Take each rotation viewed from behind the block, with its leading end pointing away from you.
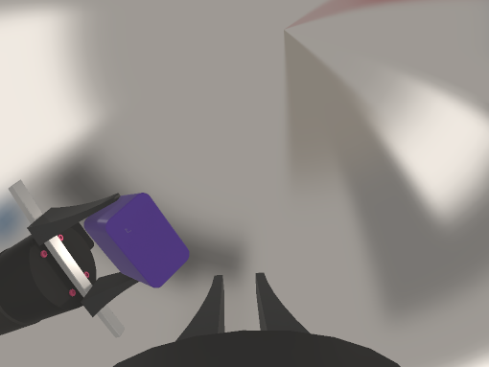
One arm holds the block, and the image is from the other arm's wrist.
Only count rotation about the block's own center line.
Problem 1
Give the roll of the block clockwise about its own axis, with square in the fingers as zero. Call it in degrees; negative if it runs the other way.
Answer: 6
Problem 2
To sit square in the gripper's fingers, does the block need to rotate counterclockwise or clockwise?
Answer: counterclockwise
